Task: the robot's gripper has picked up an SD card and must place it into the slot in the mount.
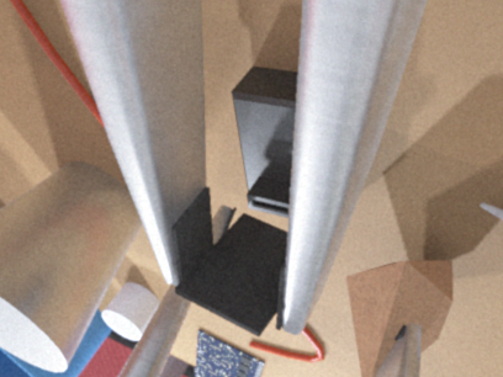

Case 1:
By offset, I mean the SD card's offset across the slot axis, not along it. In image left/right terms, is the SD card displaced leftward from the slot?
No
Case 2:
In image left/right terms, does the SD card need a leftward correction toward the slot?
Yes
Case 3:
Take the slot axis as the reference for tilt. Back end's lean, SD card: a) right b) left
b
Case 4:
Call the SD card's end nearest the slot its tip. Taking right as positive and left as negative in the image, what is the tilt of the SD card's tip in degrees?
7°
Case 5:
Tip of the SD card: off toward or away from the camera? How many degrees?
Away, 2°
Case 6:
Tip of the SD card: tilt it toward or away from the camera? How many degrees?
Toward, 2°
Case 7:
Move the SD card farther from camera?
Yes
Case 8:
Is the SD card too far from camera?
No
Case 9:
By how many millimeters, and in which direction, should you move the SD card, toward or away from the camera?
42.6 mm away from the camera
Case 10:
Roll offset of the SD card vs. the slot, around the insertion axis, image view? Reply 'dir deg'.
cw 7
